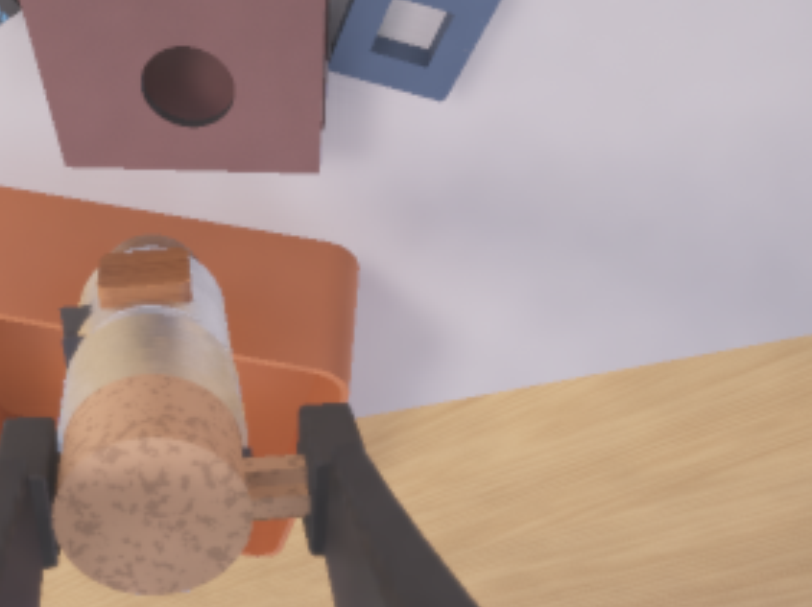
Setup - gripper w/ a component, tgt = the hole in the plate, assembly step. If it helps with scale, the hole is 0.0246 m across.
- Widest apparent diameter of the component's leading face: 99 px
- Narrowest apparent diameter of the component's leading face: 92 px
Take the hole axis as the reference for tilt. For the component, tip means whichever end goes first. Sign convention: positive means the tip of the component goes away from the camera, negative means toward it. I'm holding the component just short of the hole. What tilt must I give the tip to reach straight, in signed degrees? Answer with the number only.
-28
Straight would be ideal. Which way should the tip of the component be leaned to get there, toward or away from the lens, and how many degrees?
Toward the lens, 28°
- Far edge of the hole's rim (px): x=179, y=125
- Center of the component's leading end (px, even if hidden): x=151, y=282
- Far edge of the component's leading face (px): x=144, y=327
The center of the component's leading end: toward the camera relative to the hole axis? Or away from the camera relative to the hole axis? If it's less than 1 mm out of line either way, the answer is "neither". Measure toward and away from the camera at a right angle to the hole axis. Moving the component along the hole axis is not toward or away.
Away
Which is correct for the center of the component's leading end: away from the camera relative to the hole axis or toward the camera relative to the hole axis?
Away
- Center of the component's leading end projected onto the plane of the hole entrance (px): x=191, y=106
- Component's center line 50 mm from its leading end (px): x=152, y=392
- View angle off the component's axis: 23°
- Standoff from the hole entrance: 6.04 cm
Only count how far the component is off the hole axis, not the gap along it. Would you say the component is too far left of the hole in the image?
No
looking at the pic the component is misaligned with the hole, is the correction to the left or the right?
to the left
